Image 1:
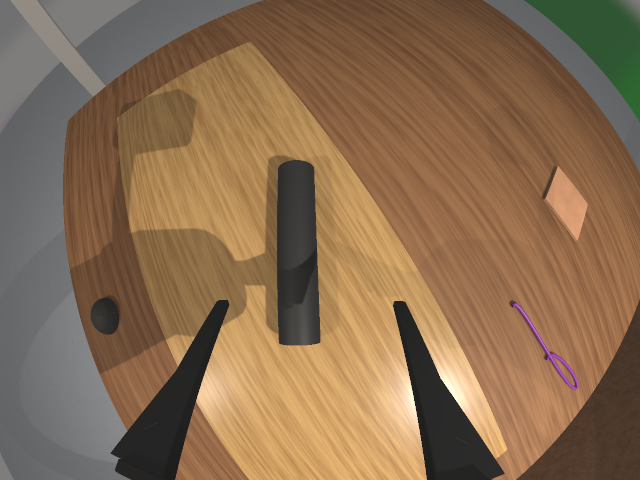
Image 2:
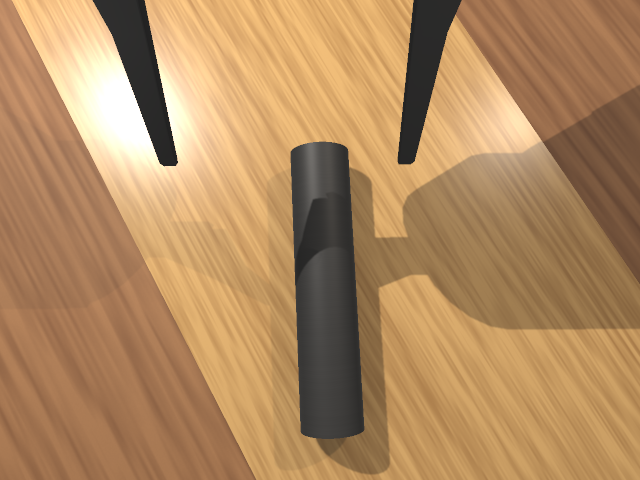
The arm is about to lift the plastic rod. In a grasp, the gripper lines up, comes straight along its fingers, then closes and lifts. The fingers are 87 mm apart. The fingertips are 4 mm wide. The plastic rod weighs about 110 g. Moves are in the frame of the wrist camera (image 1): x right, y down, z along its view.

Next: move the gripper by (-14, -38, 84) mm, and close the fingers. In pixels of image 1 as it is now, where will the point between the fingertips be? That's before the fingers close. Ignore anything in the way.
(296, 233)

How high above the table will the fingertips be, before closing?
13 mm

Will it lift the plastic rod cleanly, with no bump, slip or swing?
Yes
